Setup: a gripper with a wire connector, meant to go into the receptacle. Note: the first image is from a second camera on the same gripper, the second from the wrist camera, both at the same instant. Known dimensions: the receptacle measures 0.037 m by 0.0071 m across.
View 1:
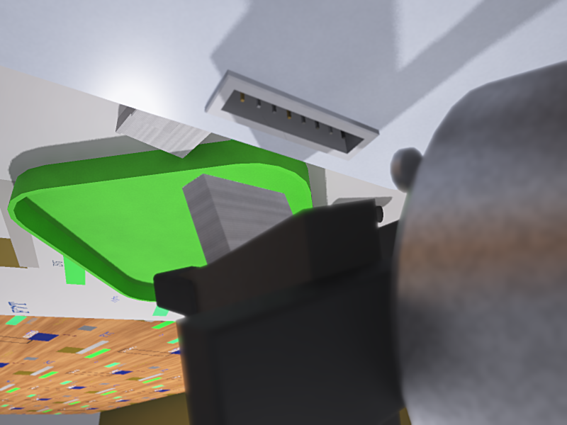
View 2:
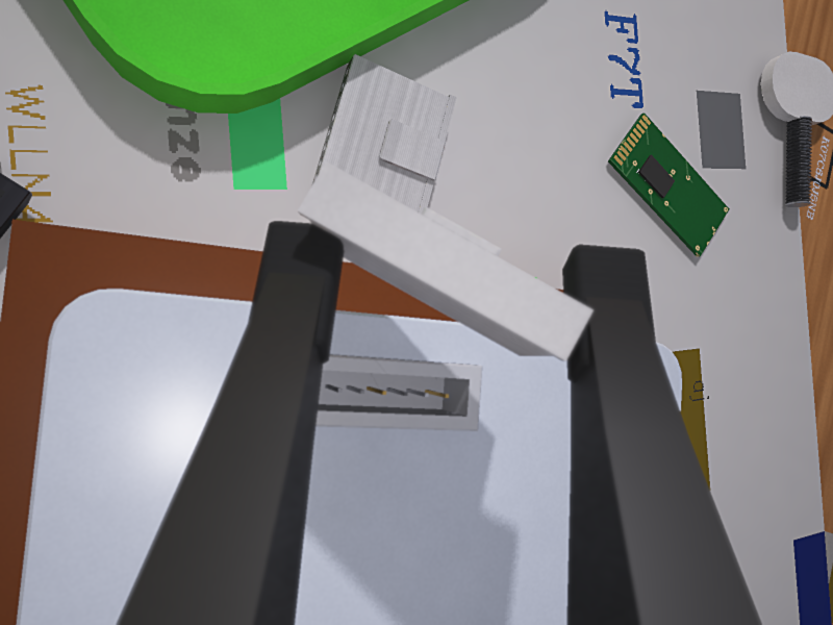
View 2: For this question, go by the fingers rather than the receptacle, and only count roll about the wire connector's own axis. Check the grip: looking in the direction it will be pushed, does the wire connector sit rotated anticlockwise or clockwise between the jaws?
It sits rotated clockwise between the jaws.

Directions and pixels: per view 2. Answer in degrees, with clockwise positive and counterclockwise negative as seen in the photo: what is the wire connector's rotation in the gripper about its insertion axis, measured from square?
+25°

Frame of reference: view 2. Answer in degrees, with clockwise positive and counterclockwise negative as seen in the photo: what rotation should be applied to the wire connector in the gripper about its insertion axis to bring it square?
-25°

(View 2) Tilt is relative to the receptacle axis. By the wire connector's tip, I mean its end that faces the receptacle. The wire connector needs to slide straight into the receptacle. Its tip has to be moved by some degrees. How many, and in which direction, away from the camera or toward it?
21 degrees, toward the camera.

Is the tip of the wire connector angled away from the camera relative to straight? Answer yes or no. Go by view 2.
yes

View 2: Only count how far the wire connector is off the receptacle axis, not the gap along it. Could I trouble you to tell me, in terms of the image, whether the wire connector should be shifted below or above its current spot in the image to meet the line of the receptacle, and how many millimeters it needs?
Below, 19 mm

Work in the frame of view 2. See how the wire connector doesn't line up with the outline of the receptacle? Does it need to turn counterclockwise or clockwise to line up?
counterclockwise

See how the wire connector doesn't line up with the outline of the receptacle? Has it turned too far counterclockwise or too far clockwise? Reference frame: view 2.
clockwise

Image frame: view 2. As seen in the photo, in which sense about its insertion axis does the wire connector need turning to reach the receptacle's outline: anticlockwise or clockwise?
anticlockwise

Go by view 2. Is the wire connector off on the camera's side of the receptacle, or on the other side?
the other side

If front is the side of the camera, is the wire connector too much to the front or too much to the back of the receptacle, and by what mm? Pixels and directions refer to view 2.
Too much to the back, 7 mm.

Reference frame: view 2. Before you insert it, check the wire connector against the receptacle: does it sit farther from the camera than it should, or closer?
Farther
